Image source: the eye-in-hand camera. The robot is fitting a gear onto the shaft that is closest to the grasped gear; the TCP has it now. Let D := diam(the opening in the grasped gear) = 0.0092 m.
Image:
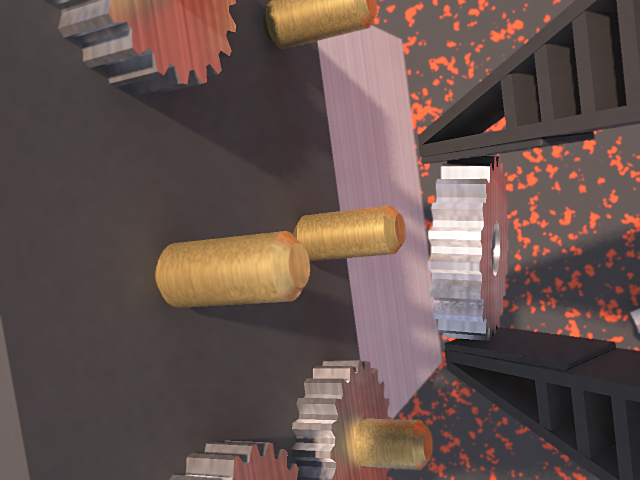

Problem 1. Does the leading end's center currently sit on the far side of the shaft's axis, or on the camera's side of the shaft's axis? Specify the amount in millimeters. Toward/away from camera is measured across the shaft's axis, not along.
0.5 mm to the camera's side
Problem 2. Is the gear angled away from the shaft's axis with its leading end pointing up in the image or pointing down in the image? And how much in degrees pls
6.8 degrees up
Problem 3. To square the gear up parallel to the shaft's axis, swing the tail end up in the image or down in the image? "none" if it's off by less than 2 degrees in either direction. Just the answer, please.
up
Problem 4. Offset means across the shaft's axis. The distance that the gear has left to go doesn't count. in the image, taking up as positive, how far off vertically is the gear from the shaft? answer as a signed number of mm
-4.0 mm
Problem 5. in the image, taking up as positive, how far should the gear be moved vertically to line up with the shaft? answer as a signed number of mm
+4.0 mm
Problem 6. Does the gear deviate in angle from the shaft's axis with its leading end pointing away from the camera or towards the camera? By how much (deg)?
2.1 degrees towards
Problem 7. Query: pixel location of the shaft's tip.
[400, 228]
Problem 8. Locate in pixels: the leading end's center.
[450, 247]
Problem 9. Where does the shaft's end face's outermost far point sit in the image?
[405, 228]
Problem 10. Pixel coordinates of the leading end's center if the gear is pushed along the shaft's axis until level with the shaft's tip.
[401, 251]
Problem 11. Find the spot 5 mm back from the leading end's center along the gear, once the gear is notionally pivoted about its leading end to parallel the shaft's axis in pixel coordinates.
[479, 244]
